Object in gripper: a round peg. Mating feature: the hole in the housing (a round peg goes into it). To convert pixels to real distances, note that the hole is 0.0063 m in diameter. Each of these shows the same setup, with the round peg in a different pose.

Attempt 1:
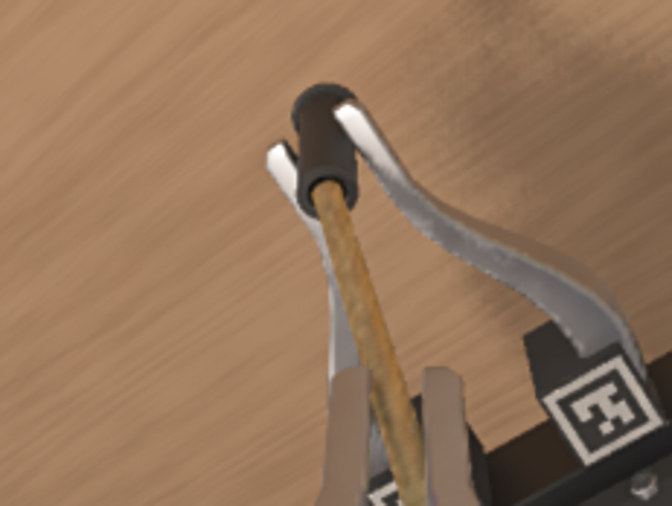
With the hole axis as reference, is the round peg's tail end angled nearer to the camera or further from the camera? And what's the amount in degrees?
Further, 7 degrees
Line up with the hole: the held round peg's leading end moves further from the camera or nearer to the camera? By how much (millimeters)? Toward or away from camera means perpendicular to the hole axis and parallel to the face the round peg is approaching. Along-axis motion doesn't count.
Further, 2.1 mm
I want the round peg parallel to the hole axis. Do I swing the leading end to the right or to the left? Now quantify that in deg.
Right, 11 degrees

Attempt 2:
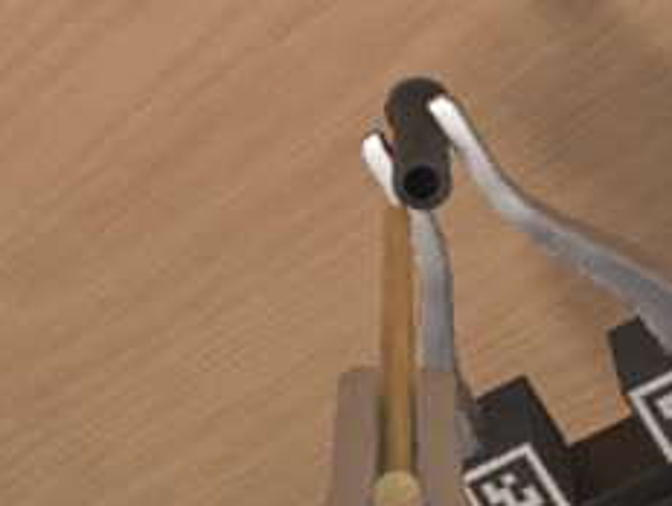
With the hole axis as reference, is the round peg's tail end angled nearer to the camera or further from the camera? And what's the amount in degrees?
0 degrees
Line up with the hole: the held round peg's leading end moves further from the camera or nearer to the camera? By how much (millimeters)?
Nearer, 1.5 mm
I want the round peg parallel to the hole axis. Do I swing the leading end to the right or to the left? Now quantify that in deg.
0 degrees

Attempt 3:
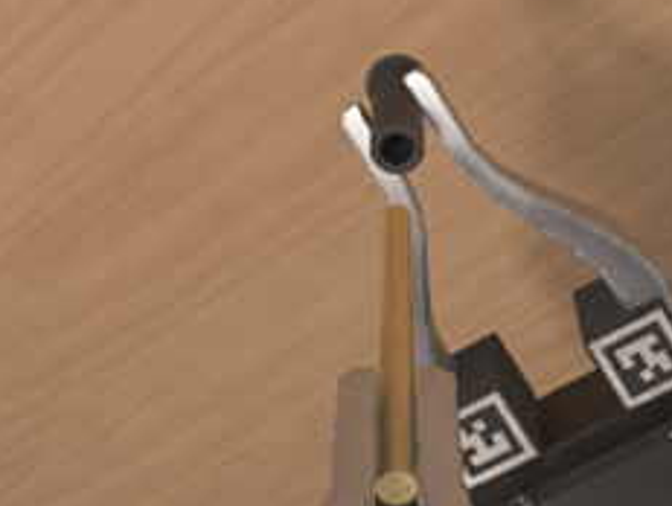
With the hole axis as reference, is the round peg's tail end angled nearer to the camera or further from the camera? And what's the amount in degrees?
0 degrees
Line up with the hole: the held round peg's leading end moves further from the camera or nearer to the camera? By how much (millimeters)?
0.0 mm
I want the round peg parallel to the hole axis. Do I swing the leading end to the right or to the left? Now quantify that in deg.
0 degrees

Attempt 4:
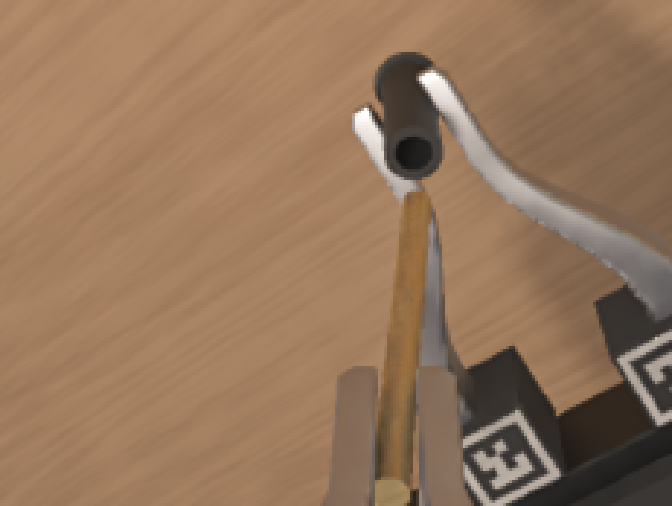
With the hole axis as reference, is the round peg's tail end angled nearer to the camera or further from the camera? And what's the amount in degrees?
Further, 4 degrees
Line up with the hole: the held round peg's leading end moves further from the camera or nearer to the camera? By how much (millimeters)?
Nearer, 2.7 mm
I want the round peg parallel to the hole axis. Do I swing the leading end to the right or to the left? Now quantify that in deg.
Left, 6 degrees

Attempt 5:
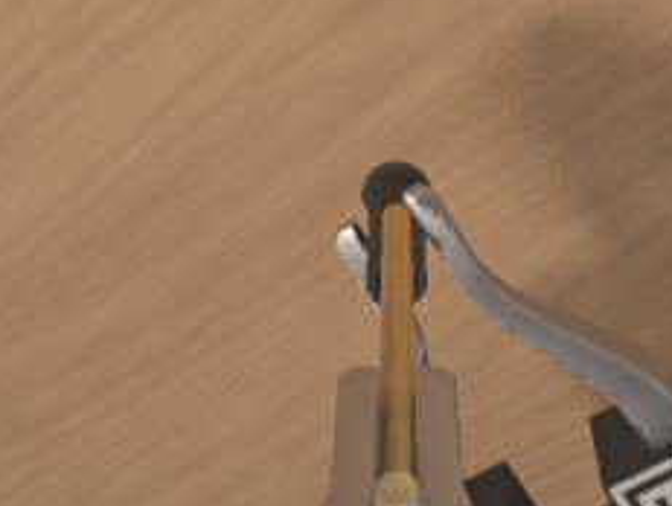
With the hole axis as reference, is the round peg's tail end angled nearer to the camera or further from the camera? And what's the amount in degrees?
0 degrees
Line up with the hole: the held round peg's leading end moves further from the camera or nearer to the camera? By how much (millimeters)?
Further, 12.0 mm
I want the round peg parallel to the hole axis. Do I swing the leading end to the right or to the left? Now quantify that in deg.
0 degrees

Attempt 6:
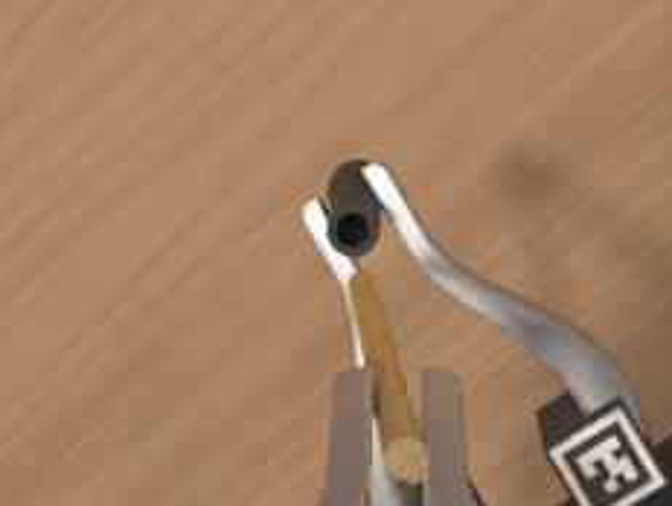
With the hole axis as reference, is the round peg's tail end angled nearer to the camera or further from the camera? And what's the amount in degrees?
Nearer, 1 degree
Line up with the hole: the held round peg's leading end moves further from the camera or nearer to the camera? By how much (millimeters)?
0.0 mm
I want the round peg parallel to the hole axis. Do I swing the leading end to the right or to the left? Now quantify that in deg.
Right, 7 degrees

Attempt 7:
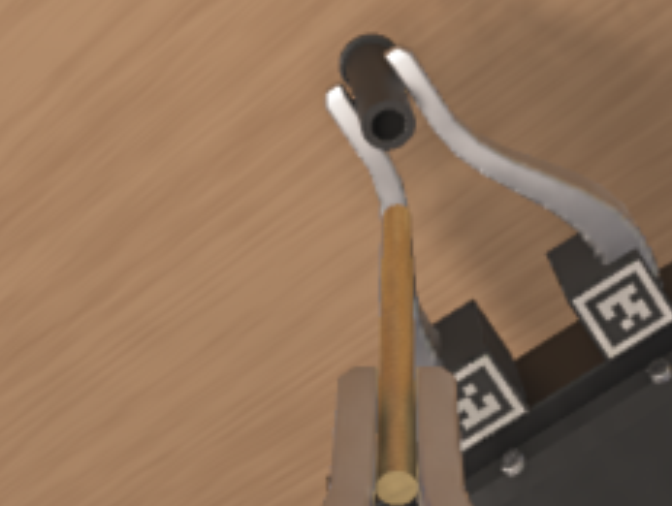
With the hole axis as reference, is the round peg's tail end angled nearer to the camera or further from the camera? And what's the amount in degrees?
Nearer, 3 degrees
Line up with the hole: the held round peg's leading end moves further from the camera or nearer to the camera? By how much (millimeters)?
Nearer, 2.2 mm
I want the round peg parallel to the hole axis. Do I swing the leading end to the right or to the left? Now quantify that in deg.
Left, 8 degrees

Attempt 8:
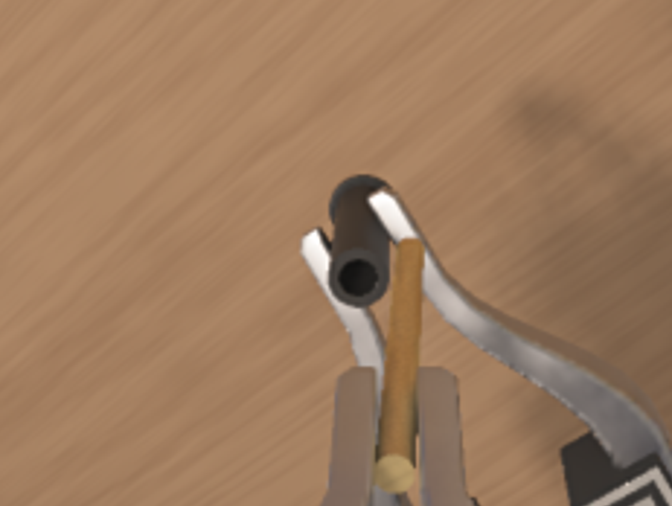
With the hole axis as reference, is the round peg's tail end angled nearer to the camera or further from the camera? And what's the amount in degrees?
0 degrees
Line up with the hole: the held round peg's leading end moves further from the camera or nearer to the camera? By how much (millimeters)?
Further, 5.8 mm
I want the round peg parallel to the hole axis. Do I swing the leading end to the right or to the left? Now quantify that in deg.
Left, 3 degrees
